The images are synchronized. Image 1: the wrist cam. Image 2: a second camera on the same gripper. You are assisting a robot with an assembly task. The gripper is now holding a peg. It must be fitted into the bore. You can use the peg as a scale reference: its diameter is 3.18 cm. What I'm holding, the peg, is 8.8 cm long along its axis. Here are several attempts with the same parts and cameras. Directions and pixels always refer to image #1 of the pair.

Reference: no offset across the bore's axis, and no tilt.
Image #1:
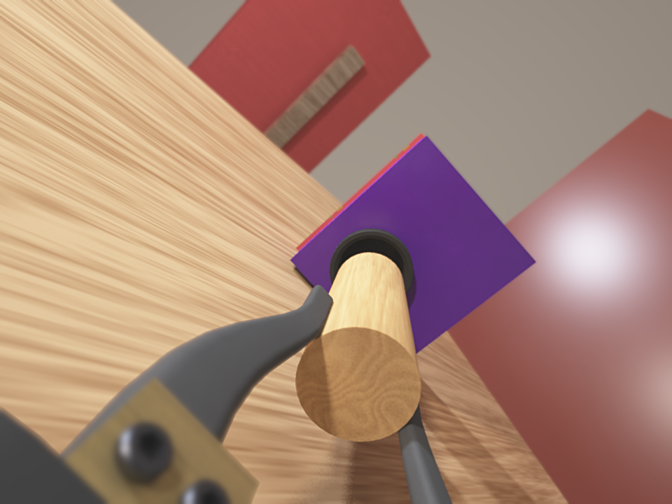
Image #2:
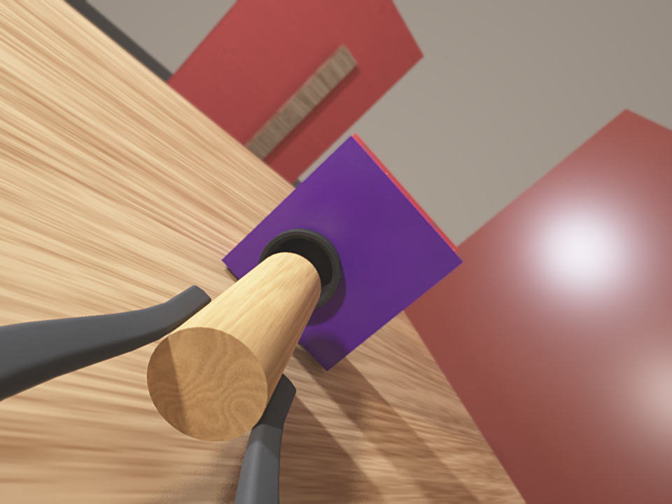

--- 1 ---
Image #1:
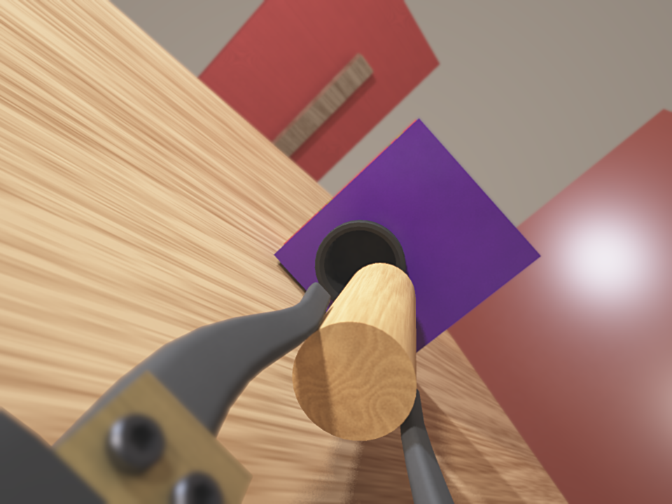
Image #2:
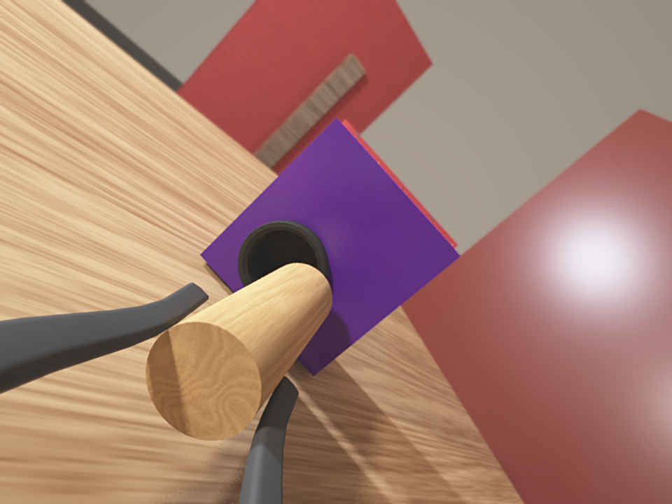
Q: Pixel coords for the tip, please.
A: (380, 297)

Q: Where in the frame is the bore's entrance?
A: (359, 267)

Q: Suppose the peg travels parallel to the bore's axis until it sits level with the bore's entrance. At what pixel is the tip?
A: (381, 291)

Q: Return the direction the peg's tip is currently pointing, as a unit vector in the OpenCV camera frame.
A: [0.18, -0.14, 0.97]

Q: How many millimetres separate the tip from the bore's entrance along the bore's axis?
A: 9.1 mm

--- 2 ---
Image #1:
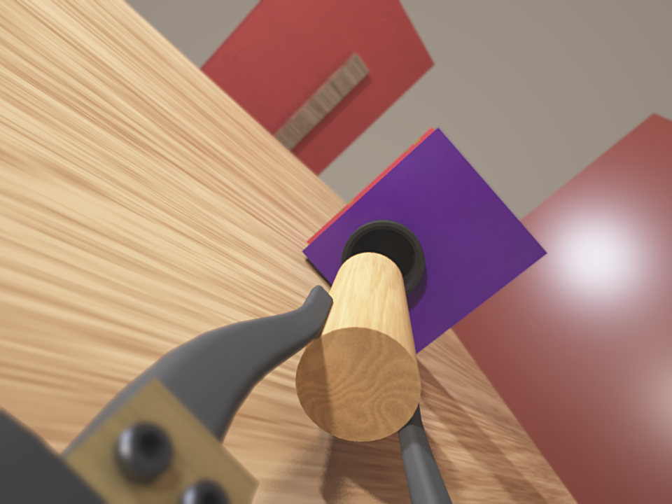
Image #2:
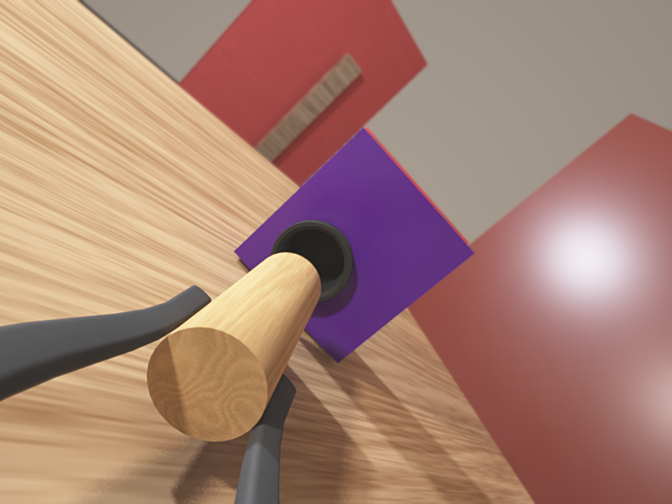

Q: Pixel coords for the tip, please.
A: (369, 286)

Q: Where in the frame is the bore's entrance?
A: (382, 262)

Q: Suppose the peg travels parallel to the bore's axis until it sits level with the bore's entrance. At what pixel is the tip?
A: (371, 271)

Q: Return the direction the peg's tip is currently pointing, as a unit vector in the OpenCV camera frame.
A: [0.11, -0.20, 0.97]

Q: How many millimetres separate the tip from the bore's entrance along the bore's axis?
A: 28.9 mm

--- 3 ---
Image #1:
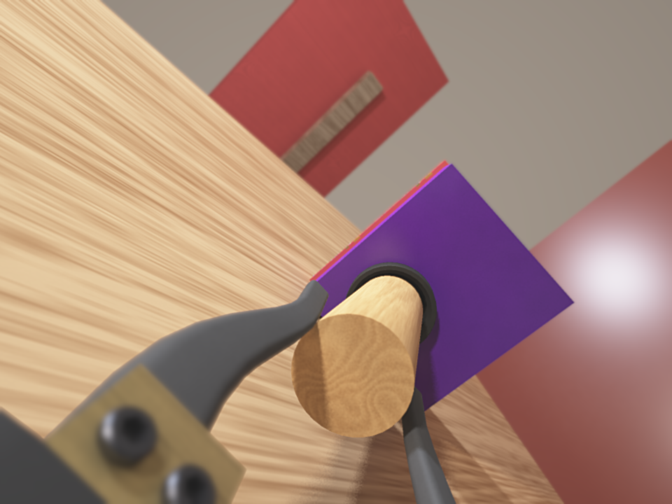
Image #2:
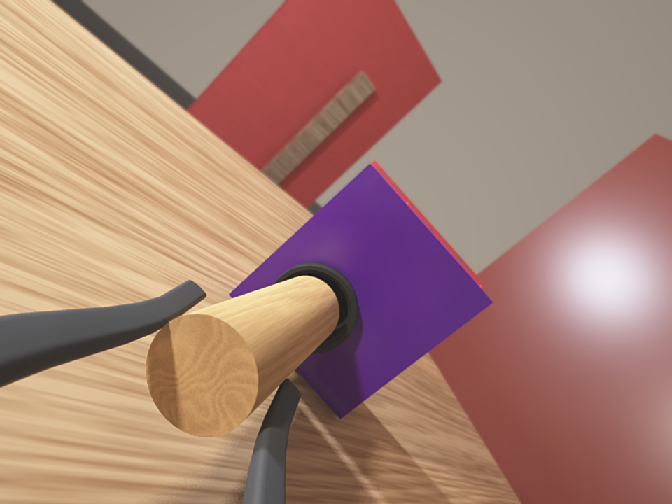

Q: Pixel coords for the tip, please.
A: (388, 310)

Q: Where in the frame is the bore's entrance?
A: (389, 310)

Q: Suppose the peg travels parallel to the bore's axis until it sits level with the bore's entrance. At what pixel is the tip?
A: (388, 305)

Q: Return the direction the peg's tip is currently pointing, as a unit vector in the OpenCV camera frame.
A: [0.23, -0.05, 0.97]

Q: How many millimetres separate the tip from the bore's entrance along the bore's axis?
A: 7.2 mm

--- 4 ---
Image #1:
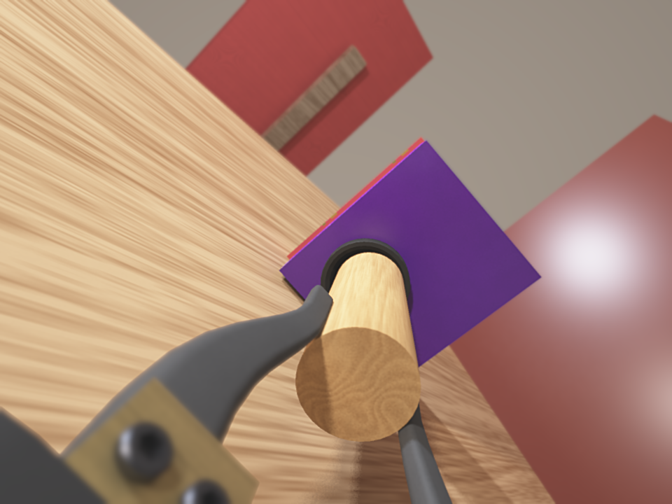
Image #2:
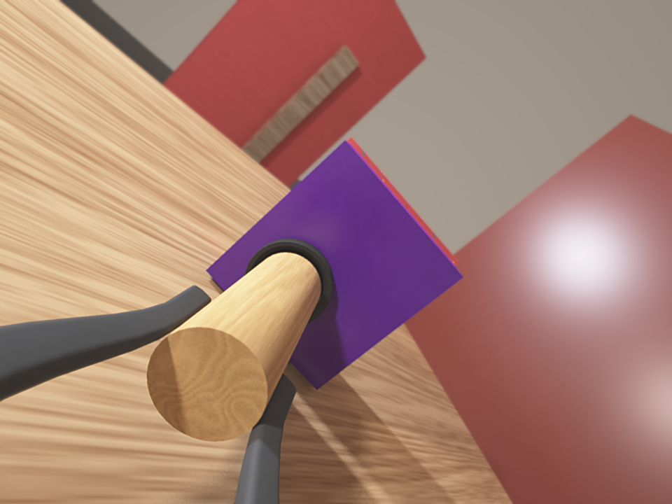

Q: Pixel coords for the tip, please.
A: (369, 286)

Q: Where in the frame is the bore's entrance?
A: (364, 285)

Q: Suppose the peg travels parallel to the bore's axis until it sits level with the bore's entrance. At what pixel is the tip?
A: (370, 279)

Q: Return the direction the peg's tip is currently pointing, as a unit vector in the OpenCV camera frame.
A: [0.11, -0.20, 0.97]

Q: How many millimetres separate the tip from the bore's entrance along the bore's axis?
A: 10.8 mm

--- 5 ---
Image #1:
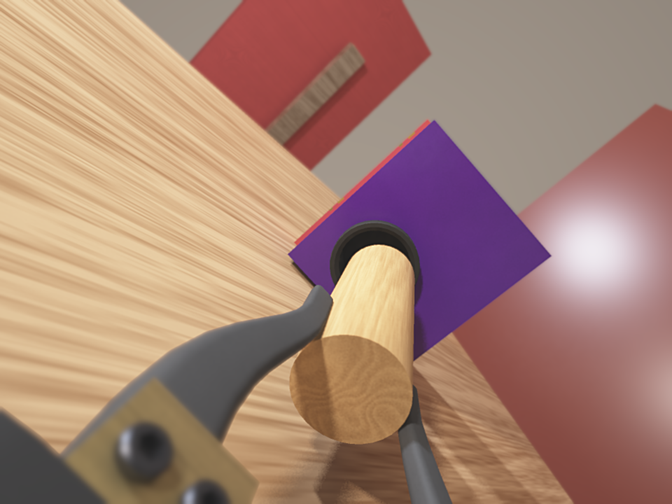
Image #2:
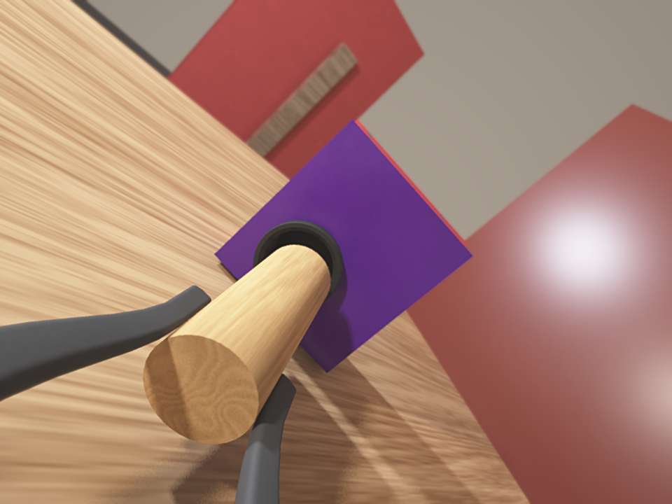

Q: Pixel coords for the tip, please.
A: (379, 278)

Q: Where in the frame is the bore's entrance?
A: (374, 266)

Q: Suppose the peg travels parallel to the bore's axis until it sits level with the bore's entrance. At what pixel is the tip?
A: (379, 271)

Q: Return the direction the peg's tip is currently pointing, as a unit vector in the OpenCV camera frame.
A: [0.18, -0.26, 0.95]

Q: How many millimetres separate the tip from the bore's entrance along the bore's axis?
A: 12.8 mm
